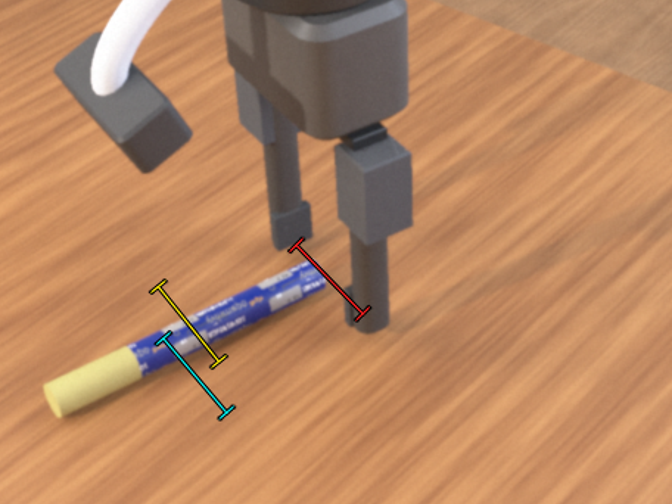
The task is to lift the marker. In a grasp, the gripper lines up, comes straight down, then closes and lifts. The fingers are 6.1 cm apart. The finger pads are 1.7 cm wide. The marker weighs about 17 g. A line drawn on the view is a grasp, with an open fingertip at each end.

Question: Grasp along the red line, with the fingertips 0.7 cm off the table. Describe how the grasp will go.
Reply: It's held firmly, and lifts cleanly.
